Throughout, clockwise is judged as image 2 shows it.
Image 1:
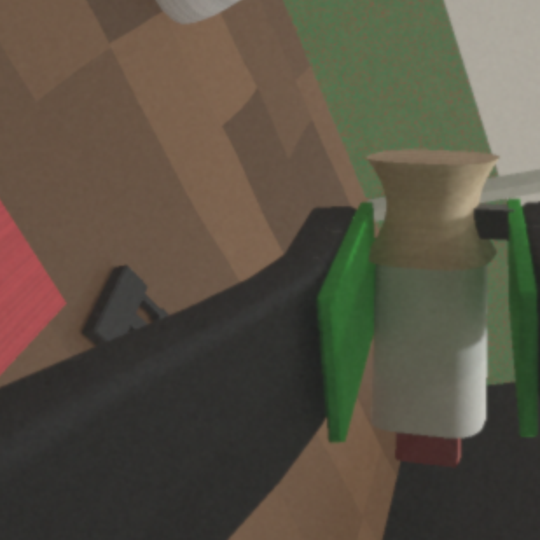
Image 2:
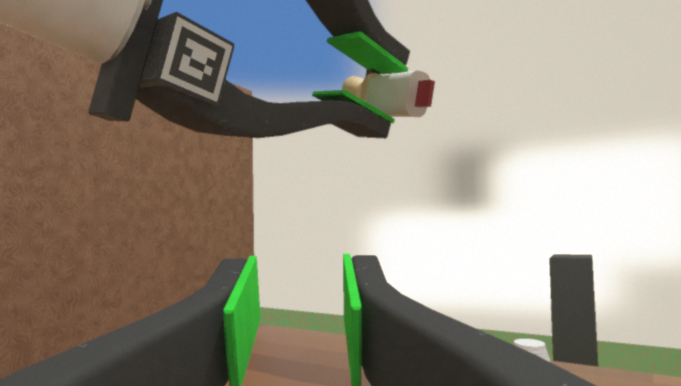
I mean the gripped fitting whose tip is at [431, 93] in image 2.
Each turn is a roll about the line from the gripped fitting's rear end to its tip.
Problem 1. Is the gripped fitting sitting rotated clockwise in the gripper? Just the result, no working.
no
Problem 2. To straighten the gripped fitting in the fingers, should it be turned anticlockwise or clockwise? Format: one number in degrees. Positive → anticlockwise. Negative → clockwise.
-11
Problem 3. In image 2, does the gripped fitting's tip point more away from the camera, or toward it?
toward
